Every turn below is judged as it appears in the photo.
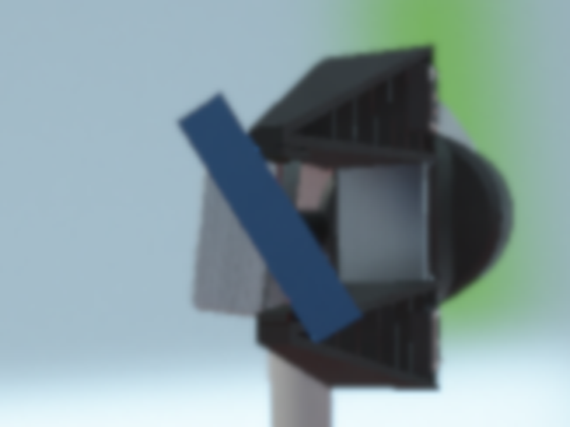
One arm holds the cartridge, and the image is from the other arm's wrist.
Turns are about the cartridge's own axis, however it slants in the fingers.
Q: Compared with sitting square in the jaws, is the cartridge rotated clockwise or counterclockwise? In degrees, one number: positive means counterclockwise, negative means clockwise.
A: 30

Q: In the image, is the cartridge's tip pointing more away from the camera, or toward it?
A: Toward
